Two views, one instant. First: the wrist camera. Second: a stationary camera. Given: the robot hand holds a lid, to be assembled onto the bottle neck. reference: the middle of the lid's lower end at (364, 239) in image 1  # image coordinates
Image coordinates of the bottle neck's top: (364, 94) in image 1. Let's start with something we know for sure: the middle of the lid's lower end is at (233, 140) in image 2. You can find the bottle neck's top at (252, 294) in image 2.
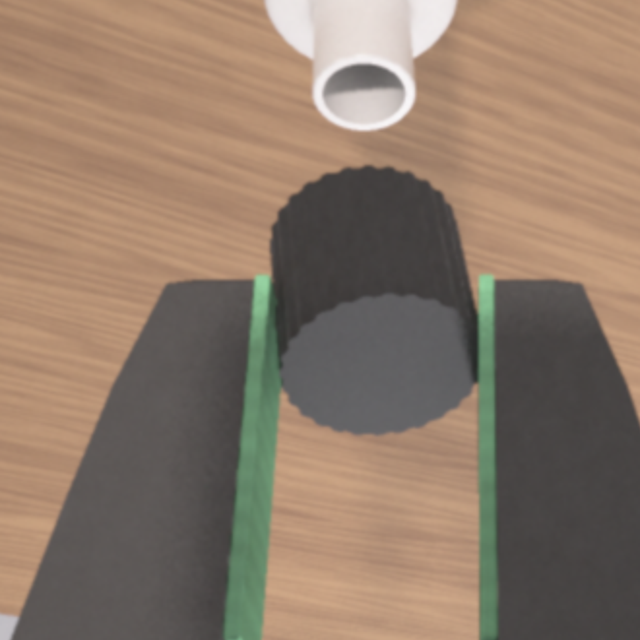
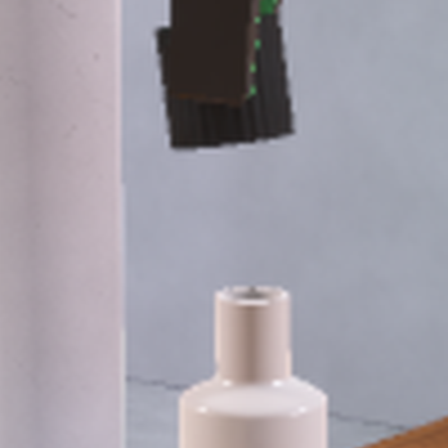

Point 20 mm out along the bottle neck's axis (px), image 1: (368, 233)
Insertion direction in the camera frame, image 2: [-0.01, 0.93, 0.36]
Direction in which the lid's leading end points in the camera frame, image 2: [0.12, 0.96, 0.27]
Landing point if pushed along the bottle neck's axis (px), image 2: (234, 294)
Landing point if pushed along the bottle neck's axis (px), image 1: (359, 76)

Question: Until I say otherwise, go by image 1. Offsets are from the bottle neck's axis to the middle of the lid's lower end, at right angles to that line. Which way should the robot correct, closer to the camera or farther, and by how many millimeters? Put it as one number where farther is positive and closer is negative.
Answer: +3 mm

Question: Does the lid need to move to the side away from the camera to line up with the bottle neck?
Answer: Yes

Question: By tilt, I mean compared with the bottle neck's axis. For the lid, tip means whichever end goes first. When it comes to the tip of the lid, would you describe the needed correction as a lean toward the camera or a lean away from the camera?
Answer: Toward

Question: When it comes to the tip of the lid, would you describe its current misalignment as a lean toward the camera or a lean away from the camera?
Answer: Away
